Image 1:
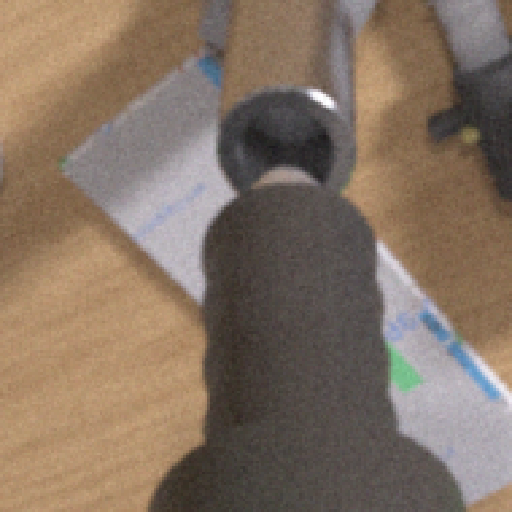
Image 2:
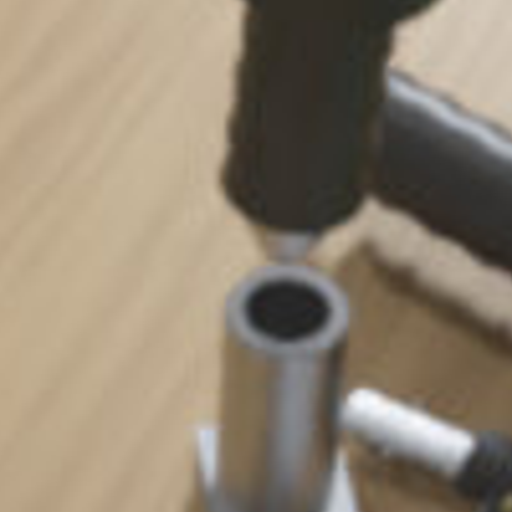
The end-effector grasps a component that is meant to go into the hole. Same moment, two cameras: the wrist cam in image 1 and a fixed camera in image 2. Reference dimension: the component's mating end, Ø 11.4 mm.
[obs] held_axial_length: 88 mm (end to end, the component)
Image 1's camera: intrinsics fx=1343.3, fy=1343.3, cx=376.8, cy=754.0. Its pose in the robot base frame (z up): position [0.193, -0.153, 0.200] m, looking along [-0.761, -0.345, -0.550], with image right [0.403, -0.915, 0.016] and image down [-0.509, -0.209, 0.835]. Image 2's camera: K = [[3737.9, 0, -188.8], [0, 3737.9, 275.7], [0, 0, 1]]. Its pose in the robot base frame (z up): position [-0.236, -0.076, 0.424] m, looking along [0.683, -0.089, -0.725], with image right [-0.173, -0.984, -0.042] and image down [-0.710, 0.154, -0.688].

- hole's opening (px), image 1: [286, 154]
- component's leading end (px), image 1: [285, 191]
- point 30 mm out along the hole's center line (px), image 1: [280, 312]
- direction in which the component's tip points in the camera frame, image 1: [-0.08, -0.85, 0.52]
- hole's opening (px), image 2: [287, 309]
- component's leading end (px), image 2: [283, 247]
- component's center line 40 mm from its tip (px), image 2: [318, 28]
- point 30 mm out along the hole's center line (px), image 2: [298, 154]
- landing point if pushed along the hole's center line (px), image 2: [279, 300]
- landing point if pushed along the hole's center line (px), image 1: [287, 139]

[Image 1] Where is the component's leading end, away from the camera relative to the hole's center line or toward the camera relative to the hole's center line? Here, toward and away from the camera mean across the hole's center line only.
toward

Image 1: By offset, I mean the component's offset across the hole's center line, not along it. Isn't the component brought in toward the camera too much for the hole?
Yes

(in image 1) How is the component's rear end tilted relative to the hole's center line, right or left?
right

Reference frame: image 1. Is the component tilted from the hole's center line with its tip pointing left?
yes
